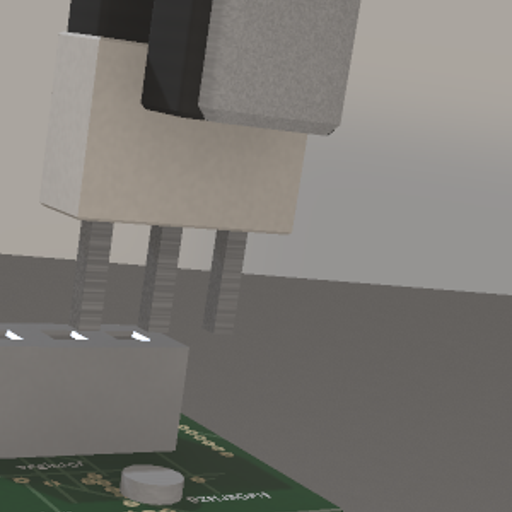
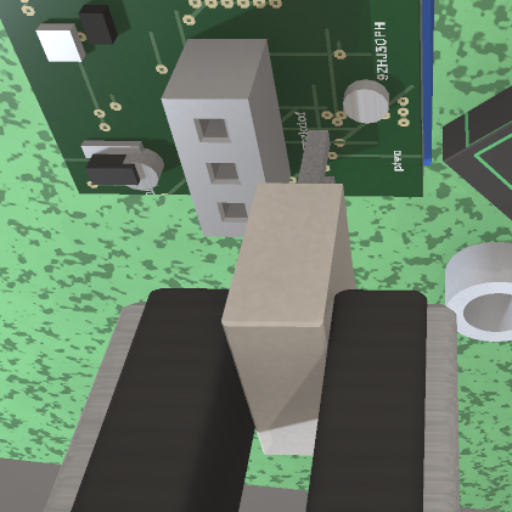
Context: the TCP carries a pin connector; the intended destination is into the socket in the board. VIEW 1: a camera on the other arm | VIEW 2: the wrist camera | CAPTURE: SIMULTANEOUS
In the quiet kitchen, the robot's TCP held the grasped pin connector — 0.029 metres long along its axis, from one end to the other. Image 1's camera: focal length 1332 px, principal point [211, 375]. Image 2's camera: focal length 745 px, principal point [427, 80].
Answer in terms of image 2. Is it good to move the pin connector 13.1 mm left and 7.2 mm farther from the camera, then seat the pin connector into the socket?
Yes. It's already straight, so go ahead.
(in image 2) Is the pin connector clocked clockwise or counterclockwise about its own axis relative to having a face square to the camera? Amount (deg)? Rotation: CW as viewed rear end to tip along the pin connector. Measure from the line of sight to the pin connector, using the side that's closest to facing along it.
12° counterclockwise
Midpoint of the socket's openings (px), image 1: [63, 335]
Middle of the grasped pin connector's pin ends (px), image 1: [152, 329]
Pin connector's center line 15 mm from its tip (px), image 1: [172, 187]
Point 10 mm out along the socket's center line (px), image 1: [73, 248]
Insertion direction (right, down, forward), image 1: [-0.13, 0.96, 0.23]
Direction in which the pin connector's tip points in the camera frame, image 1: [-0.14, 0.96, 0.23]
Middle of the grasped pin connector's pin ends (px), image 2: [325, 182]
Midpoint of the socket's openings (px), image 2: [224, 173]
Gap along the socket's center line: 4.3 mm
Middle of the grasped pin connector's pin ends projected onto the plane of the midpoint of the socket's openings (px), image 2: [329, 158]
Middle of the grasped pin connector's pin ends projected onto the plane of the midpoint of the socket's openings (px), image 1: [147, 368]
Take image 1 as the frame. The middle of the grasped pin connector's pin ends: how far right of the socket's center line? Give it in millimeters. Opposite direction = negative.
9.5
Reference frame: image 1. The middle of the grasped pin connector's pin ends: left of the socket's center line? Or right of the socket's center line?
Right
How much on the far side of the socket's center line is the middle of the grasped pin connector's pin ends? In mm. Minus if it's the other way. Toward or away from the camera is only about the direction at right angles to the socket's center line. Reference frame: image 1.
-11.5
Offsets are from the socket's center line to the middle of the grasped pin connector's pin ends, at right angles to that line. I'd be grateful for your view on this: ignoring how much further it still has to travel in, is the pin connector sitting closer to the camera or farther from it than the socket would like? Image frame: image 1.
closer
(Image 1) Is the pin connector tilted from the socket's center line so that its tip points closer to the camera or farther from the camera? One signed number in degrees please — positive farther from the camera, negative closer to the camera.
0
